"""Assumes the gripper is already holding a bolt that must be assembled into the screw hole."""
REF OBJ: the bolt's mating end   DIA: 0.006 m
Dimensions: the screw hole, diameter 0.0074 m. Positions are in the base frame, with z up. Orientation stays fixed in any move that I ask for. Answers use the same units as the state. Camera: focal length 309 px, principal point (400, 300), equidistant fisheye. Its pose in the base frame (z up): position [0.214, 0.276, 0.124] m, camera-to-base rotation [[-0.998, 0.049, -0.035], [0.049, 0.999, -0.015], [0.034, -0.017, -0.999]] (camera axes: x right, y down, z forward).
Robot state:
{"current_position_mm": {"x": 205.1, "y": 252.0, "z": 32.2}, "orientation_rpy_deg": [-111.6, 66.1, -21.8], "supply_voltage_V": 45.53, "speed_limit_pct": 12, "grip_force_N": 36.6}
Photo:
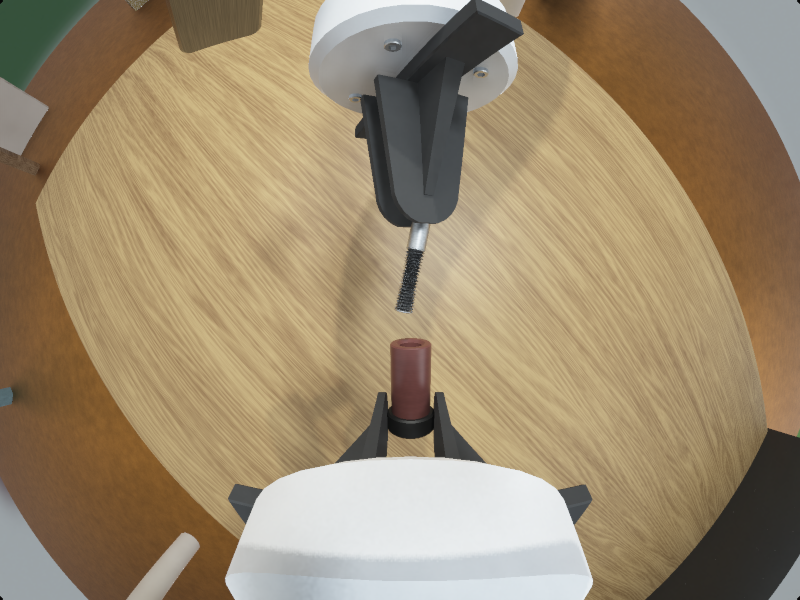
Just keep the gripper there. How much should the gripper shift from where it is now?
{"x": 0.0, "y": 0.0, "z": 0.0}
